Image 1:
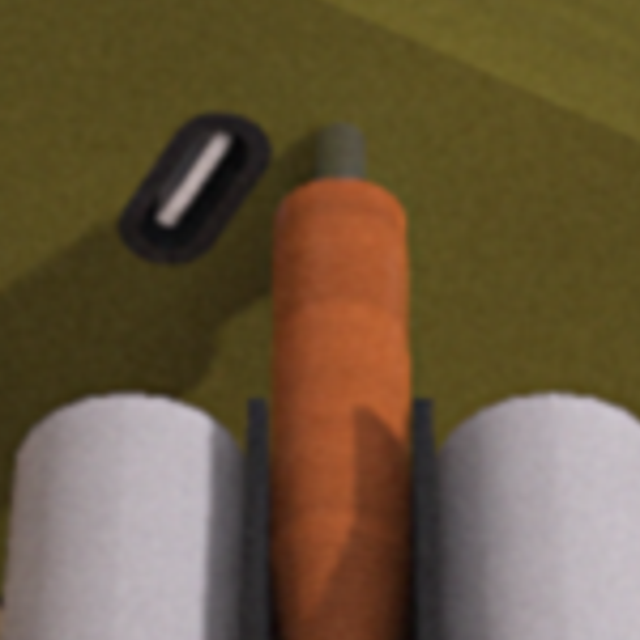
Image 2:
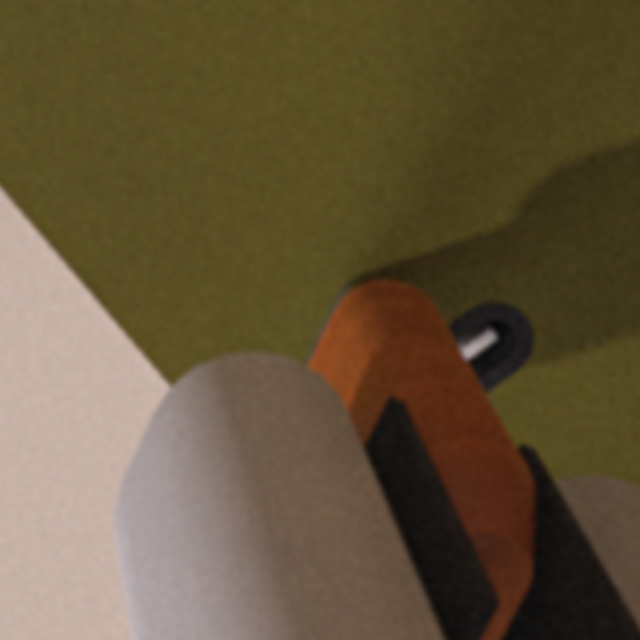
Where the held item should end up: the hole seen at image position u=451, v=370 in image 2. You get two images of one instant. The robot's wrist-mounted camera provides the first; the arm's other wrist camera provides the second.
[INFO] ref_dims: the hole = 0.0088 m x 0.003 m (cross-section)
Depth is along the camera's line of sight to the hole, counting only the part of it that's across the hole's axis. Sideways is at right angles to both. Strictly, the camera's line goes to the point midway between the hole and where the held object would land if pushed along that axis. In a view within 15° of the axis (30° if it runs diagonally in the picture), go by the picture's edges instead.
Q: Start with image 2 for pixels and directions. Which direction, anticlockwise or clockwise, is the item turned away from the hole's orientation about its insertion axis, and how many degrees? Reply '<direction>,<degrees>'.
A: anticlockwise,29.2
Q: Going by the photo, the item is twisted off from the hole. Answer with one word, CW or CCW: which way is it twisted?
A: CCW
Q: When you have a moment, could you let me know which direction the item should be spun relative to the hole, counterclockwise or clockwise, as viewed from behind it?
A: Clockwise
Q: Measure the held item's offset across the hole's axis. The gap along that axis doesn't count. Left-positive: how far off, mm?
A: 5 mm
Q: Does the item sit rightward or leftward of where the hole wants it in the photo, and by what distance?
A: Leftward, 5 mm
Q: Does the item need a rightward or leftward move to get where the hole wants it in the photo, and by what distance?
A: Rightward, 5 mm
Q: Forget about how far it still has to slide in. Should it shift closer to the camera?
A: No
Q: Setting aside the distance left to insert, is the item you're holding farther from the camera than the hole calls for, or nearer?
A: Nearer
